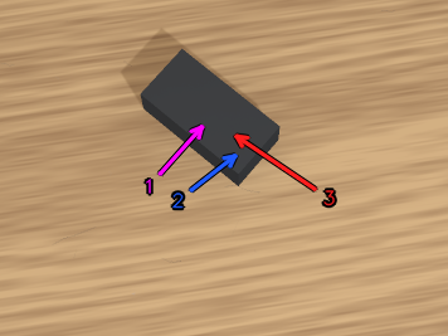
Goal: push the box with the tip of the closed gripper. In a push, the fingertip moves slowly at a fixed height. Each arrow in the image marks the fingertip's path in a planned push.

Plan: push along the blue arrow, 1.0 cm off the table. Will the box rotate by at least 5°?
Yes.
